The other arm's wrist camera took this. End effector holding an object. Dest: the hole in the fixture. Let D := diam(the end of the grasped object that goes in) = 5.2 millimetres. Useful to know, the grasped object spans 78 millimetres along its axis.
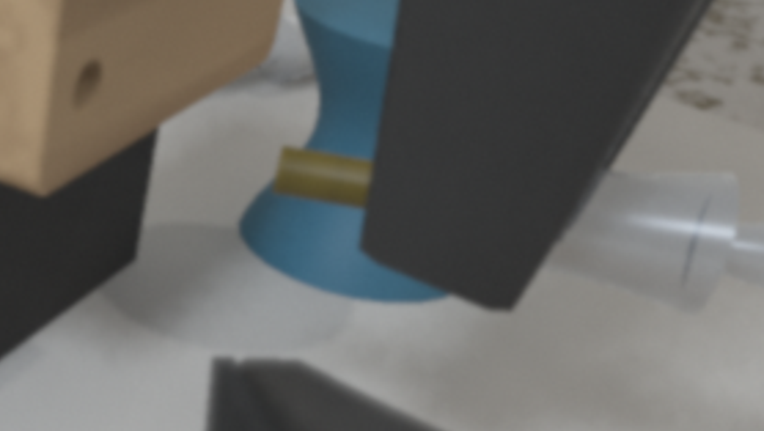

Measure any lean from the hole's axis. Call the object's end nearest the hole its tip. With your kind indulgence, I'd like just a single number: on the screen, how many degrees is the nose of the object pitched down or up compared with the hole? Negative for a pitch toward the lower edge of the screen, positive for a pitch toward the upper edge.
-8°
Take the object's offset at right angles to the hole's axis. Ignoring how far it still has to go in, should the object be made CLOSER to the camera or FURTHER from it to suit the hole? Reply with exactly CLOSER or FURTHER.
CLOSER
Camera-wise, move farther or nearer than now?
Nearer
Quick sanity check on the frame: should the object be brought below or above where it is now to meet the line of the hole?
Above
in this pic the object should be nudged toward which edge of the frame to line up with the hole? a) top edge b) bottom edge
a
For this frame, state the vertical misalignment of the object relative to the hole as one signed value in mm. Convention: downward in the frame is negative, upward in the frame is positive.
-2 mm
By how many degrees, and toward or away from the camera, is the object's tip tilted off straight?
15 degrees, toward the camera.
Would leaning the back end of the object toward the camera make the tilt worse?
No
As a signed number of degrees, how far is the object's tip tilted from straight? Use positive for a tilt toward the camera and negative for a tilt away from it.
+15°
